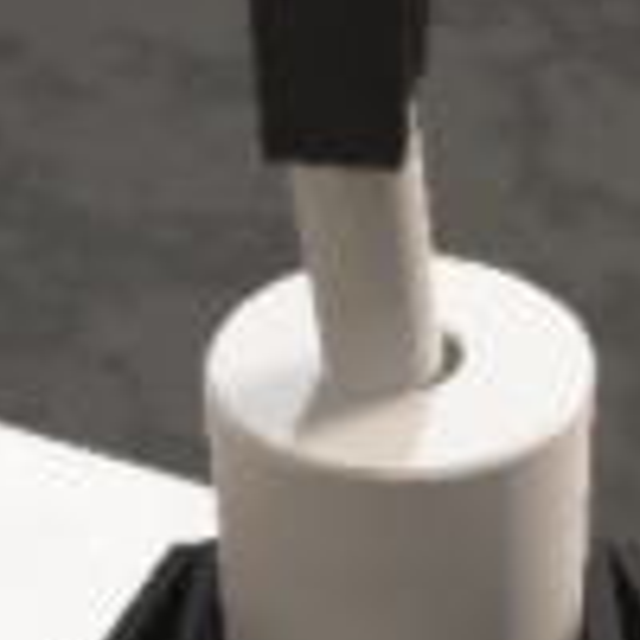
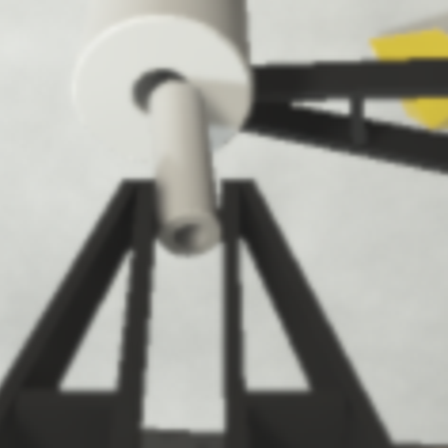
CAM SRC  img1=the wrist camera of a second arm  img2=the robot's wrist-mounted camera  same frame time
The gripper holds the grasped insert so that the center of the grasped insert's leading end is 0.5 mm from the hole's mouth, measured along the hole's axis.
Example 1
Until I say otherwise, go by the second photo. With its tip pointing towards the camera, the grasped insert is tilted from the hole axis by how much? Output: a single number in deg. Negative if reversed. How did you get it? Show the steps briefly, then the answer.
If it were straight, the grasped insert would be seen about 35° from end-on
It's seen about 40° from end-on
Its back end leans 40 - 35 = 5° away from the camera, so its tip points towards the camera
Answer: 5
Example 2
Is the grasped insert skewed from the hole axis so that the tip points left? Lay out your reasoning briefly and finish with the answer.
Tip at (176, 102)
10 mm back along its center line: (183, 166)
If it were straight, that would be at (173, 160)
The difference has a component of 9.9 px right
At about 9.83 px/mm, that's 9.9 / 9.83 = 1.0 mm
Its back end leans asin(1.0 / 10) = 6° that way, so its tip points left
Answer: Yes
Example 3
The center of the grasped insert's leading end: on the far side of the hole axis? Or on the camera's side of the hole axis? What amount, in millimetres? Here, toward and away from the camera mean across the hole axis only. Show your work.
The second photo: tip at (176, 102), hole at (162, 94)
The first photo: tip at (382, 361), hole at (399, 352)
Let g be the gap along the axis, d the offset away from the second photo's camera, and s the offset to the right in the second photo
s ≈ 1.6 mm
In the second photo it looks 0.7 mm out along the axis: 0.57 g + 0.82 d - 0.01 s = 0.7
In the first photo it looks -0.4 mm out along the axis: 0.83 g + 0.1 d - 0.55 s = -0.4
Solving: g = 0.5 mm, d = 0.5 mm
Answer: Far side, 0.5 mm
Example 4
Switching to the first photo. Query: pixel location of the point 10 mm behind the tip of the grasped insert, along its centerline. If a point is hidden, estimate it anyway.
(360, 198)
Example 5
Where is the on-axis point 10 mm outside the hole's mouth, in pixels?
(396, 182)
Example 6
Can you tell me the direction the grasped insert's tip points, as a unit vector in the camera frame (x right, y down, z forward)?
[0.09, 0.85, 0.53]
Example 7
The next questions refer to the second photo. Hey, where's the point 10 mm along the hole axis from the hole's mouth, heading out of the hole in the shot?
(158, 151)
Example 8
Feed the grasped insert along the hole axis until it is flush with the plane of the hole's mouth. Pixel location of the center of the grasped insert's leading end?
(176, 99)
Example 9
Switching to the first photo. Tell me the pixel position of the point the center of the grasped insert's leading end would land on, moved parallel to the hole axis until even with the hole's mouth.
(382, 369)
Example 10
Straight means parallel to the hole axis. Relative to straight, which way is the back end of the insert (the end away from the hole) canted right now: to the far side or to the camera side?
Camera side
